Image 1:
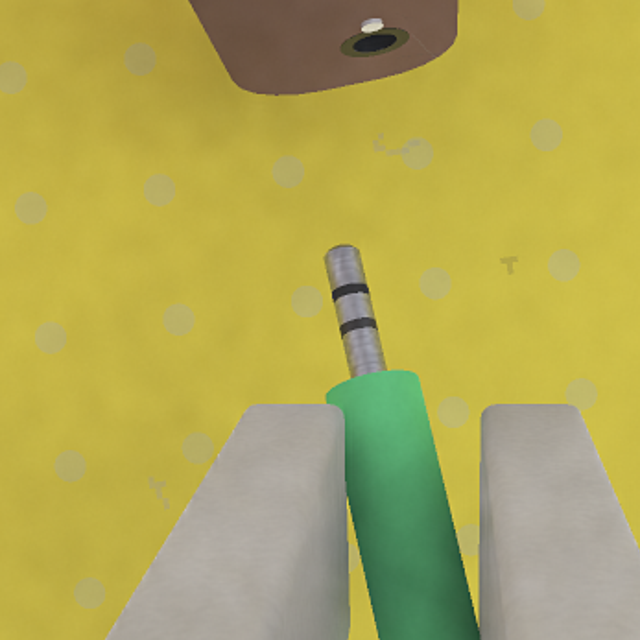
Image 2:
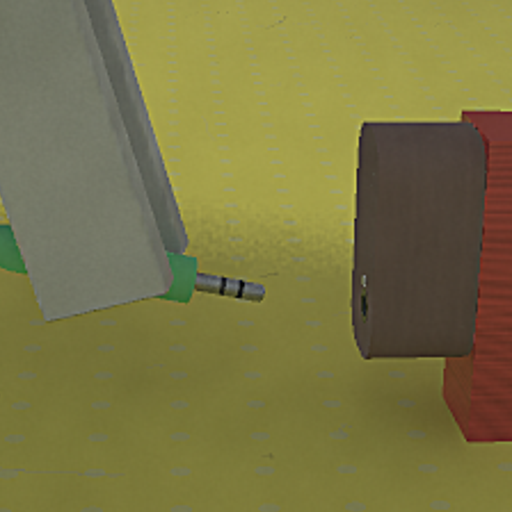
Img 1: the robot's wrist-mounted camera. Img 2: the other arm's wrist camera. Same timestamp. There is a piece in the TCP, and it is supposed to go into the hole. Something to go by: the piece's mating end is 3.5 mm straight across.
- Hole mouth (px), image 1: (374, 42)
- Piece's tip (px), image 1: (340, 250)
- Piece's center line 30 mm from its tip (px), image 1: (410, 553)
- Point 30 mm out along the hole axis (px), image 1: (438, 354)
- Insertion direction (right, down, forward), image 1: [-0.20, -0.98, -0.04]
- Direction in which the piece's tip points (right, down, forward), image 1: [-0.23, -0.96, 0.18]
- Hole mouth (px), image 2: (364, 305)
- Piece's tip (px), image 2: (263, 293)
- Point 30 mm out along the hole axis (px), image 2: (205, 308)
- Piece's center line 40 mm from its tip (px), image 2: (51, 254)
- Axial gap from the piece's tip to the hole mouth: 18.4 mm
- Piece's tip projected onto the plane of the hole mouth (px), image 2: (358, 292)
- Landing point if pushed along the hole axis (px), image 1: (300, 57)
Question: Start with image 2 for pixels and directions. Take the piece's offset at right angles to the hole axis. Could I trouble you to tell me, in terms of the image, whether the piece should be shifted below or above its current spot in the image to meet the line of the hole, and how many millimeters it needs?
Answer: Below, 2.5 mm
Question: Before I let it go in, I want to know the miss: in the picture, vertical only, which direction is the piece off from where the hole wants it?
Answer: Up
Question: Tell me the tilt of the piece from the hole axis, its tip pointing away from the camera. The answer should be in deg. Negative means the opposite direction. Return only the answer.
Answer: 6
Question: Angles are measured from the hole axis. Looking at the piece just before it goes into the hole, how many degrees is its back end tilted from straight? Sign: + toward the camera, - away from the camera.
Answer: +6°
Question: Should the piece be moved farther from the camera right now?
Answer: No
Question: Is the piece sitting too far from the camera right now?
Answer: Yes
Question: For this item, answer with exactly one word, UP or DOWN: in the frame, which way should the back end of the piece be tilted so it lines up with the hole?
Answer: DOWN
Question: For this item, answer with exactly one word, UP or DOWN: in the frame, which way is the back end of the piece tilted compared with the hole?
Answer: UP
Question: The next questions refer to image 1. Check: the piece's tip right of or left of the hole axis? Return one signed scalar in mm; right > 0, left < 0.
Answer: -7.1
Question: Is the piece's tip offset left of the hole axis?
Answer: Yes
